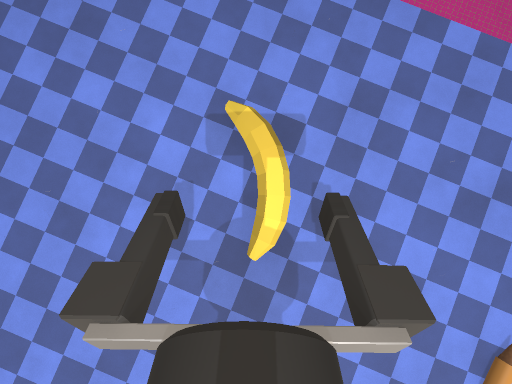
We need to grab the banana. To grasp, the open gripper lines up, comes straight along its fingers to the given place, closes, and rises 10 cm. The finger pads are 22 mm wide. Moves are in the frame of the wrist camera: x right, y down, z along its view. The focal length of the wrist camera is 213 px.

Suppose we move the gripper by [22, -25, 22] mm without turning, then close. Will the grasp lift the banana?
Yes

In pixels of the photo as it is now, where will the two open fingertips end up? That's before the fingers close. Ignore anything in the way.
[219, 170] and [340, 172]

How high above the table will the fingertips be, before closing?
14 mm
